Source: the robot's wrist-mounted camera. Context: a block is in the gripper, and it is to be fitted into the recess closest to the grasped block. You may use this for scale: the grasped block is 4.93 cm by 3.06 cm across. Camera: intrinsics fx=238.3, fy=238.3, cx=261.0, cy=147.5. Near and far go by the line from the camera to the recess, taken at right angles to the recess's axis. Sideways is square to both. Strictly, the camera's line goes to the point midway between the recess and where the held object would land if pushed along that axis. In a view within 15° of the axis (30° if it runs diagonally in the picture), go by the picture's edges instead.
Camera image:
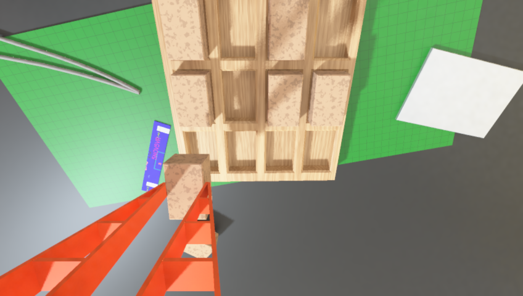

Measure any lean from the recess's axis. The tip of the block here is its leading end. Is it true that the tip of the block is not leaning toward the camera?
Yes

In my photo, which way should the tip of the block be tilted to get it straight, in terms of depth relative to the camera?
Toward the camera

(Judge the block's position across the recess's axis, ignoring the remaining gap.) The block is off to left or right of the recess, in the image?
Right

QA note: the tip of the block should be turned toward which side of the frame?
Left

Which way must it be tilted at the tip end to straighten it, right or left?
left
